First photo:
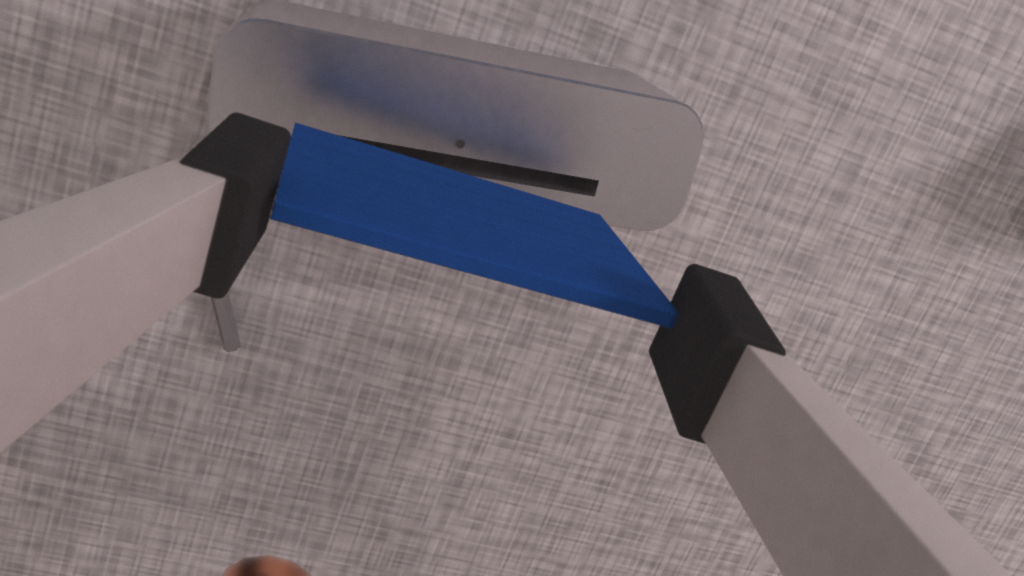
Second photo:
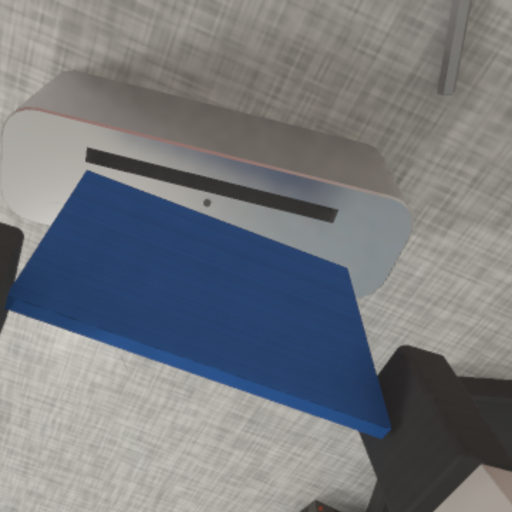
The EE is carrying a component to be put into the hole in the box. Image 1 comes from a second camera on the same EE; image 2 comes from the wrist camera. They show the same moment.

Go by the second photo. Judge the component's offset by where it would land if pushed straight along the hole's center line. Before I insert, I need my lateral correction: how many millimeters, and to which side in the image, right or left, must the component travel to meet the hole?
3 mm, left
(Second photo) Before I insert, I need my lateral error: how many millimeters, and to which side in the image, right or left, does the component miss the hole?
3 mm, right
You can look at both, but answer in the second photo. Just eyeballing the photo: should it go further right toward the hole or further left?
It should go further left.
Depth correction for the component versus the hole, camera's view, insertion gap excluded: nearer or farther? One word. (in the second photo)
nearer
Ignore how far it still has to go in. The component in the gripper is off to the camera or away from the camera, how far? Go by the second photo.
Away from the camera, 2 mm.
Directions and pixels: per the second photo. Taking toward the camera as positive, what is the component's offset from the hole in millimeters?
-2 mm
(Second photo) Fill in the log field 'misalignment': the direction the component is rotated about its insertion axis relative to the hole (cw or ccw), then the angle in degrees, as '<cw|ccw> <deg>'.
cw 7.3
